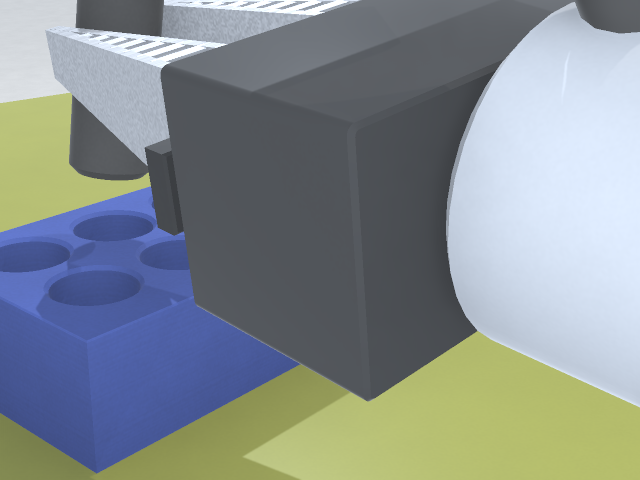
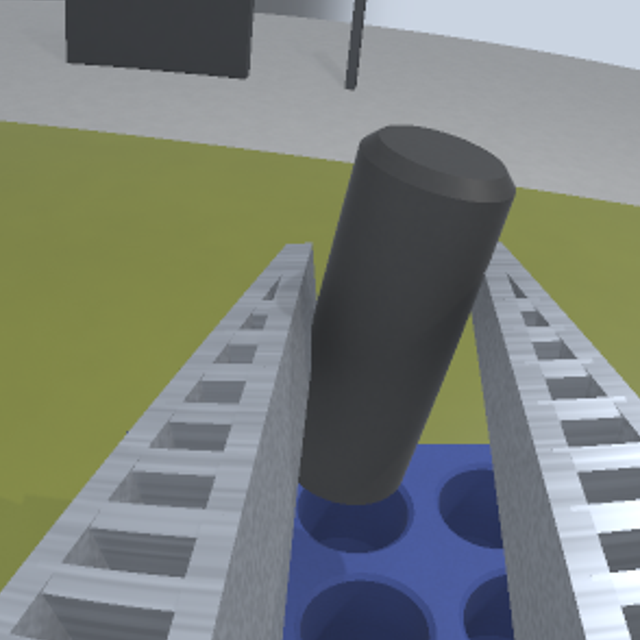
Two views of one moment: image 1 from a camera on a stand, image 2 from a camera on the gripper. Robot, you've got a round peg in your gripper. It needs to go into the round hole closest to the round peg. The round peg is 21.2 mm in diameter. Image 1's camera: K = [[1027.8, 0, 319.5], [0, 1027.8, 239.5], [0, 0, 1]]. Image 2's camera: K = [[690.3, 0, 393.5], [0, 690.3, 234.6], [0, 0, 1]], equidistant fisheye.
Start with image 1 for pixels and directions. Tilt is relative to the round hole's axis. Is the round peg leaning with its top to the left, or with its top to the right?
Top to the right

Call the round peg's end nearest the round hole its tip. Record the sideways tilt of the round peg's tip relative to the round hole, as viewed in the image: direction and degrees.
Left, 7°

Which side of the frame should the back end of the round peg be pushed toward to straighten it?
Left

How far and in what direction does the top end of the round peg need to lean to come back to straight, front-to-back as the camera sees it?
5° toward the camera

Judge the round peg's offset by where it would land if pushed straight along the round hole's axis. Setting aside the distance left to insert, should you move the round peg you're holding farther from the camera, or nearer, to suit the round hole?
Farther

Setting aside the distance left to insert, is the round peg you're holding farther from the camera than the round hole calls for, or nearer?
Nearer
